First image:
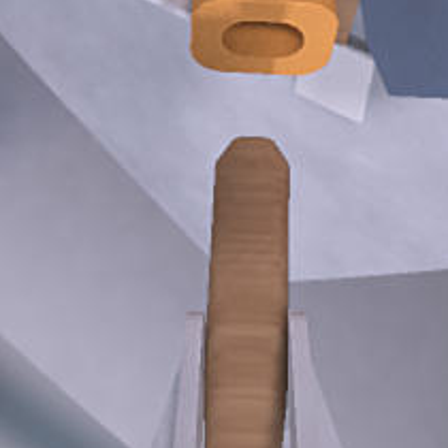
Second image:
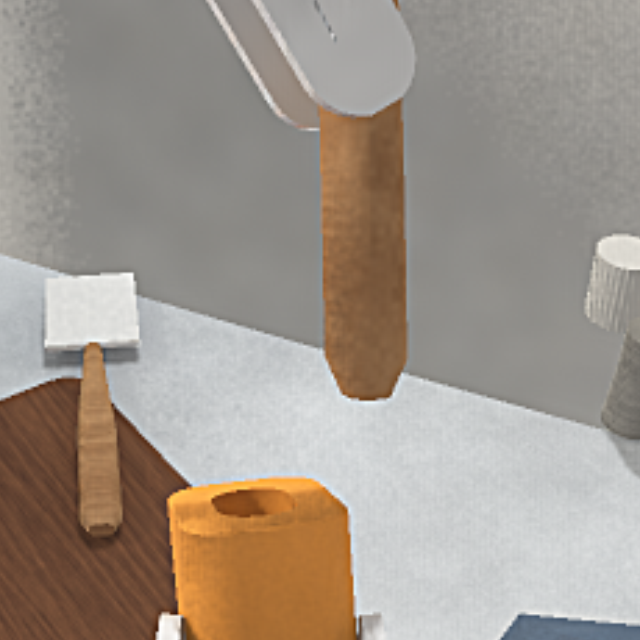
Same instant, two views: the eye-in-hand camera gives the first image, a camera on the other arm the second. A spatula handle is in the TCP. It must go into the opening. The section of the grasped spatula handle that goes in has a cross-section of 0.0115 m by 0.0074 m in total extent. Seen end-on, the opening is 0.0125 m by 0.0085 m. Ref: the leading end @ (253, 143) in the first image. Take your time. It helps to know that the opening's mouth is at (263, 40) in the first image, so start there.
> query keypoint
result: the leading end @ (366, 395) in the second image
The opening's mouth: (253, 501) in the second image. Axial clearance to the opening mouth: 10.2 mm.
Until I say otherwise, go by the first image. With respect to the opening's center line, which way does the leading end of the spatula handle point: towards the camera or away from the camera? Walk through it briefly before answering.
If it were straight, the spatula handle would be seen about 57° from end-on
It's seen about 60° from end-on
Its rear end leans 60 - 57 = 3° away from the camera, so its leading end points towards the camera
Answer: Towards
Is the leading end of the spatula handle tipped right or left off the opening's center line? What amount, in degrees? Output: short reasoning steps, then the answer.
Leading end at (253, 143)
30 mm back along its center line: (247, 328)
If it were straight, that would be at (251, 324)
The difference has a component of 4.4 px left
At about 7.21 px/mm, that's 4.4 / 7.21 = 0.6 mm
Its rear end leans asin(0.6 / 30) = 1° that way, so its leading end points right
Answer: 1° right
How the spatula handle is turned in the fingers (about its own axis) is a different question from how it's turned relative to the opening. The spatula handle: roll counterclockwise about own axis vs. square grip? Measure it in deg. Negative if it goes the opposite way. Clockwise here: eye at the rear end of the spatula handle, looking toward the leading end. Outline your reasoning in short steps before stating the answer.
Across its leading end, its midline runs from (230, 143) to (275, 144)
Square in the fingers, that would run from (230, 143) to (275, 144)
So it's rolled about 0°
Answer: 0
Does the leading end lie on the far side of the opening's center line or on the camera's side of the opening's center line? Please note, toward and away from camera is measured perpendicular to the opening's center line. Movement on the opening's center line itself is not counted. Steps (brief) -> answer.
The first image: leading end at (253, 143), opening at (263, 40)
The second image: leading end at (366, 395), opening at (253, 501)
Let g be the gap along the axis, d the offset away from the first image's camera, and s the offset to the right in the first image
s ≈ -1.5 mm
In the first image it looks 16.1 mm out along the axis: 0.77 g + 0.64 d = 16.1
In the second image it looks 12.9 mm across the axis (right is positive): 0.97 d - 0.23 s = 12.9
Solving: g = 10.2 mm, d = 12.9 mm
Answer: Far side
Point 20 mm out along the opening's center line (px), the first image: (263, 152)
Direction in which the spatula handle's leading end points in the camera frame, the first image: [0.03, -0.80, 0.60]
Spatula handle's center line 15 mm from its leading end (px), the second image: (363, 254)
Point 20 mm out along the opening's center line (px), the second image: (237, 315)
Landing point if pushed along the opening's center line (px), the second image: (372, 487)
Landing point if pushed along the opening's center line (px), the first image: (253, 90)
